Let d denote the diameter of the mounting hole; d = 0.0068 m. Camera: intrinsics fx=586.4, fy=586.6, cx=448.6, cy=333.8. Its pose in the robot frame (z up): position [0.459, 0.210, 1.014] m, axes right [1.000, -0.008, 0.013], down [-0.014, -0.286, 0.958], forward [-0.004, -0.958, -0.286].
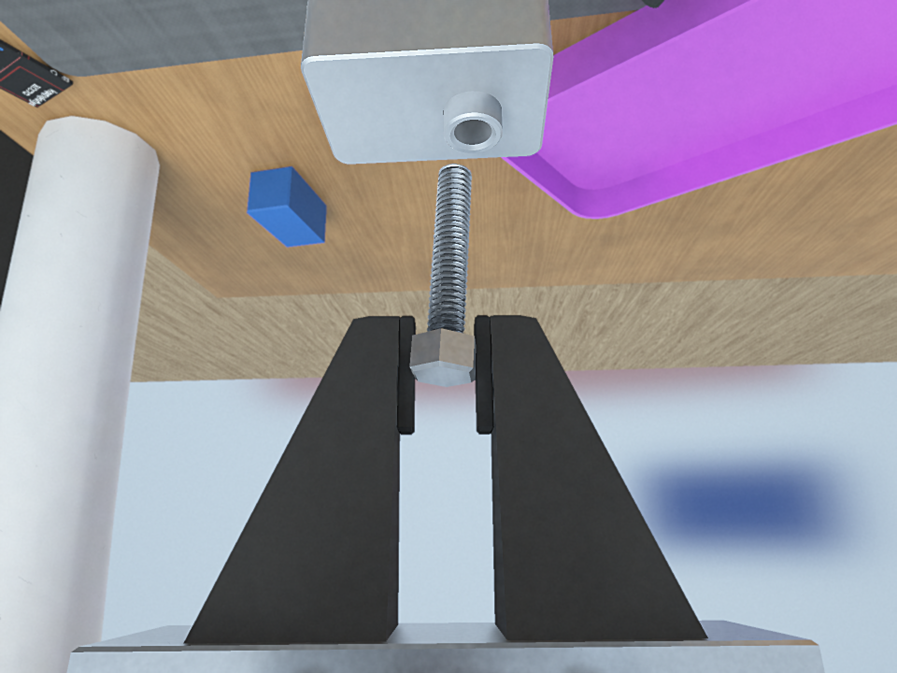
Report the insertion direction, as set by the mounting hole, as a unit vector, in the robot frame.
[0.00, -0.07, -1.00]

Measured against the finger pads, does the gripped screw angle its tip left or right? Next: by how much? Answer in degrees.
Right, 3 degrees

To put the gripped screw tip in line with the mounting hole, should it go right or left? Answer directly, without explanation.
Right

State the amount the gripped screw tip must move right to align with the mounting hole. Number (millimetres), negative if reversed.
3.3

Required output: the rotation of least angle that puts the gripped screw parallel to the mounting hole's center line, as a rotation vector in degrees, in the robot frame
[2, 3, 0]

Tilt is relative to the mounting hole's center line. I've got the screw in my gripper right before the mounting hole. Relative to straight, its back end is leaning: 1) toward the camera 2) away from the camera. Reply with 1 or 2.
1

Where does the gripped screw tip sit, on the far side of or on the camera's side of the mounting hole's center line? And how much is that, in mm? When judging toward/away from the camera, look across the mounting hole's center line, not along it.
Far side, 0.6 mm

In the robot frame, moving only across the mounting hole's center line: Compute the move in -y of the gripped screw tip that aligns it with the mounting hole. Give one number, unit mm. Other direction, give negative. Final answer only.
-0.7

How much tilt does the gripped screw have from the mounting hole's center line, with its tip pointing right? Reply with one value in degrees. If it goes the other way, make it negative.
3

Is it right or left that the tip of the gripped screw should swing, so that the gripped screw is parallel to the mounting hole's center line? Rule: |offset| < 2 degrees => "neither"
Left
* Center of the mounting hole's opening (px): (473, 135)
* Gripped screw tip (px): (455, 173)
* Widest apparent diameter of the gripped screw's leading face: 33 px
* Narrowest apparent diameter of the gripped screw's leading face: 21 px
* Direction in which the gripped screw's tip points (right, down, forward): [0.05, -0.92, 0.39]
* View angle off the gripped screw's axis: 52 degrees
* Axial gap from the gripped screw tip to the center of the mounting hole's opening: 7.6 mm
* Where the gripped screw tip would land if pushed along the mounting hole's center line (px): (454, 138)
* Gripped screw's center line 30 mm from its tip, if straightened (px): (457, 334)
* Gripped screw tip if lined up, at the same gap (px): (474, 171)
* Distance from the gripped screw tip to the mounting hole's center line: 3.3 mm
